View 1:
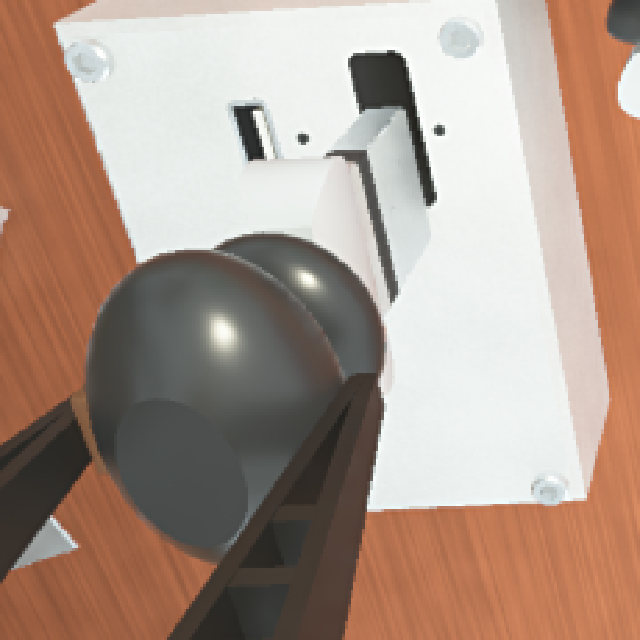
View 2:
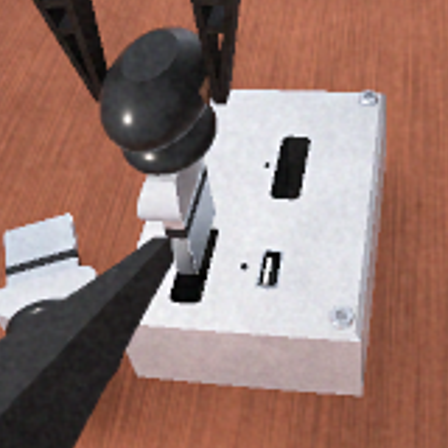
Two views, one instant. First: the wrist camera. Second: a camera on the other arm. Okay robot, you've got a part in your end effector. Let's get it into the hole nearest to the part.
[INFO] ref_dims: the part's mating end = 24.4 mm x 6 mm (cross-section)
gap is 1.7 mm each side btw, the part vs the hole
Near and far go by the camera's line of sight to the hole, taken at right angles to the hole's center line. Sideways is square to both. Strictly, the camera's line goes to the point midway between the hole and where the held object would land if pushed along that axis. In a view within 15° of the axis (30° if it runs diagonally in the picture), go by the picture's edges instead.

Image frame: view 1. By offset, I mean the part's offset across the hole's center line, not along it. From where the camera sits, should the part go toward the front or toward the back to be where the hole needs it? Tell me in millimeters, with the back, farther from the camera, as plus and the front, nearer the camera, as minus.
-5 mm
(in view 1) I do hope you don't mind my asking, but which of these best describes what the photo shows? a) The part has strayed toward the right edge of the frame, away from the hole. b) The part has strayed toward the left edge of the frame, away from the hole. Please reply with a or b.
a
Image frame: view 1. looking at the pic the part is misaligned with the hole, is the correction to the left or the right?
to the left
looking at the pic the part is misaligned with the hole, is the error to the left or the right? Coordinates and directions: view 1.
to the right
